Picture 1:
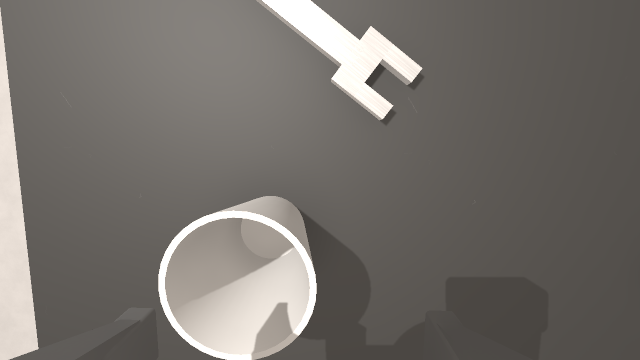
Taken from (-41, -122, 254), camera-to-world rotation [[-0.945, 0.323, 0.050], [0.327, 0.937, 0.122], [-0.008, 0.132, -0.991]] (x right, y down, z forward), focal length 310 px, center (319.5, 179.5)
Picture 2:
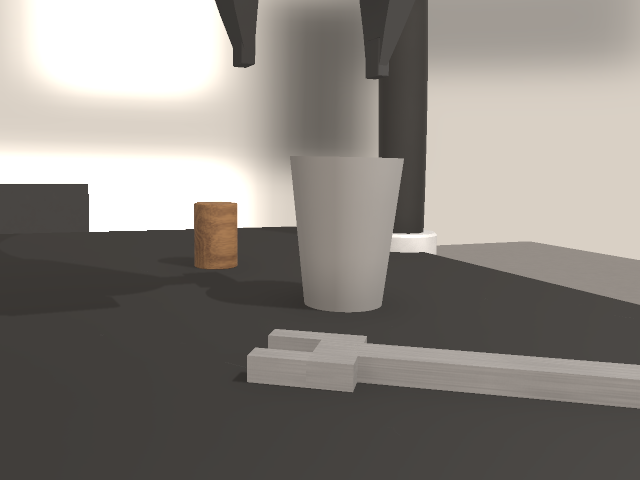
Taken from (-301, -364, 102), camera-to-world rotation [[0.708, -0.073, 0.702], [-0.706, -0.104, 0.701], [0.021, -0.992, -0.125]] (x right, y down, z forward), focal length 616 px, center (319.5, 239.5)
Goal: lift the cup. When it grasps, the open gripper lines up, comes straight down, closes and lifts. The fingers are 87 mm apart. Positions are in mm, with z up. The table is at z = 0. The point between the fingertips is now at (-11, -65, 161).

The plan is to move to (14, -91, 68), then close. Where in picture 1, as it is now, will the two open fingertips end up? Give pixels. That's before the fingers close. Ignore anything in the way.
(183, 214) and (324, 215)

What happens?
It's held firmly, and lifts cleanly.

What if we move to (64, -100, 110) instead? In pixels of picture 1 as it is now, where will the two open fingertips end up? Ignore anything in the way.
(44, 251) and (222, 253)

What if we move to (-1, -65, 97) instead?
(204, 264) and (367, 265)

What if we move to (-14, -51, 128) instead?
(215, 313) and (415, 315)

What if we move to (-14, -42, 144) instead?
(212, 353) and (435, 356)

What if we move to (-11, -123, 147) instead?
(113, 163) and (363, 164)
